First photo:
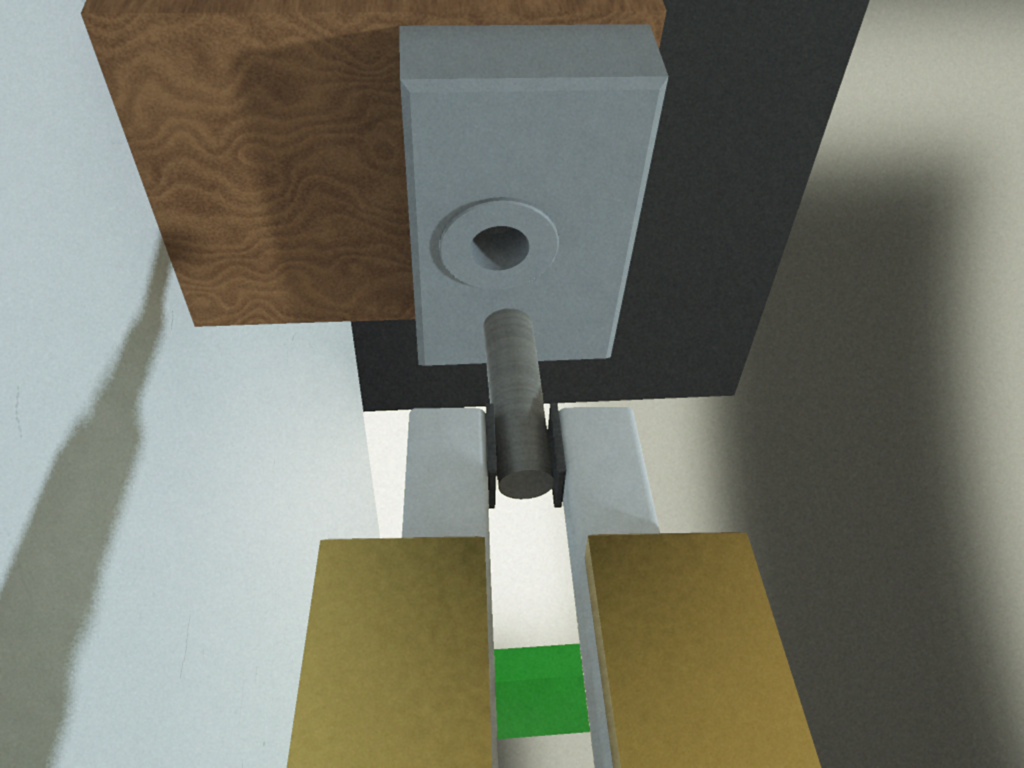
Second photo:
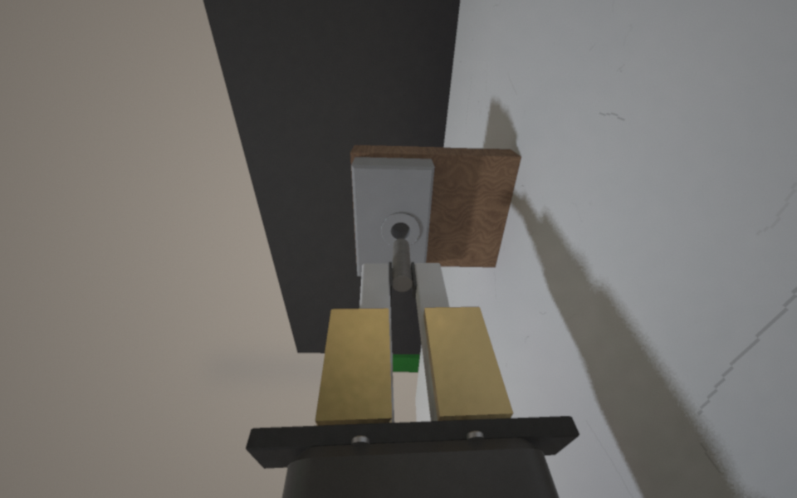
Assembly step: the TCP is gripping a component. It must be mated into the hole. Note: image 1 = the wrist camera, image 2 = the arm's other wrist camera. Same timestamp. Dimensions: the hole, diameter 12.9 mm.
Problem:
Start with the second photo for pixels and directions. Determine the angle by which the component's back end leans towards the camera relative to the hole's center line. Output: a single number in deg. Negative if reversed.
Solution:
0
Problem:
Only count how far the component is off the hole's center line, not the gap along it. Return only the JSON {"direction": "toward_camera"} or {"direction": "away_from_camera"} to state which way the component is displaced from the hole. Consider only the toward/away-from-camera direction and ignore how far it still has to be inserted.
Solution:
{"direction": "toward_camera"}
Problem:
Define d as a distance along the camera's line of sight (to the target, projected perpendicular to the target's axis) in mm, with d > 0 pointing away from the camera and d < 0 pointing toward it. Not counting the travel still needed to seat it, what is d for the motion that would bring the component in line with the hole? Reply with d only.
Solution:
1.1
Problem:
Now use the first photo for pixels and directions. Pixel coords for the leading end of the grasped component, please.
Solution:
(507, 325)
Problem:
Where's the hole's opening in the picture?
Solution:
(499, 248)
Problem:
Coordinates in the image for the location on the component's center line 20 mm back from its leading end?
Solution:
(517, 405)
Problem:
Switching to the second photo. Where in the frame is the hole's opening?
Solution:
(400, 231)
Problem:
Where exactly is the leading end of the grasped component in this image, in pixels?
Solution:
(401, 245)
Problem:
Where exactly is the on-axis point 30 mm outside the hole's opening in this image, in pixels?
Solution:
(401, 255)
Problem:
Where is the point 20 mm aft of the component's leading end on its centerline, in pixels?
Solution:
(401, 264)
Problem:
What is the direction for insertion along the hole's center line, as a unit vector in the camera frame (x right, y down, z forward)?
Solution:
[-0.01, -0.52, 0.85]
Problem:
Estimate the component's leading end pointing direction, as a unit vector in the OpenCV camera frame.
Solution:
[0.00, -0.52, 0.86]
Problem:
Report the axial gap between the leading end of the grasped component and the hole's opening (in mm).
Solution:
21.0
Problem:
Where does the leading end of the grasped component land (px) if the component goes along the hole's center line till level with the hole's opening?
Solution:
(400, 229)
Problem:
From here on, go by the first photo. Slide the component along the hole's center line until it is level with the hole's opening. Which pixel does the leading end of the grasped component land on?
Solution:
(499, 252)
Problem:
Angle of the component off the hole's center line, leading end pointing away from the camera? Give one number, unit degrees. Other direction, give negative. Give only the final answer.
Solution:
0
